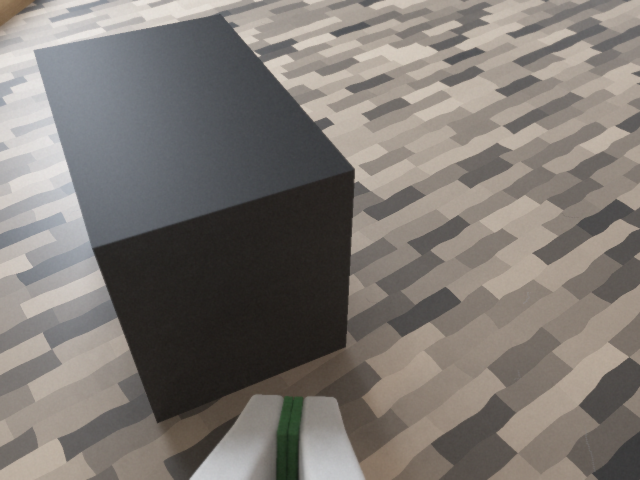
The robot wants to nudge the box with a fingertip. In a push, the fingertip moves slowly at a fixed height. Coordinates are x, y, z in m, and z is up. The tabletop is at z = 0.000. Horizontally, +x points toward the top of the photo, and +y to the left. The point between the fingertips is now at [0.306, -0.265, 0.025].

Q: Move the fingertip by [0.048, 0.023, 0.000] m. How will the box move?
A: It slides along with almost no turn.

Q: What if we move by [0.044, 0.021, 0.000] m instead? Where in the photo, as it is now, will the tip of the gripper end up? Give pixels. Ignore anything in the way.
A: [232, 305]
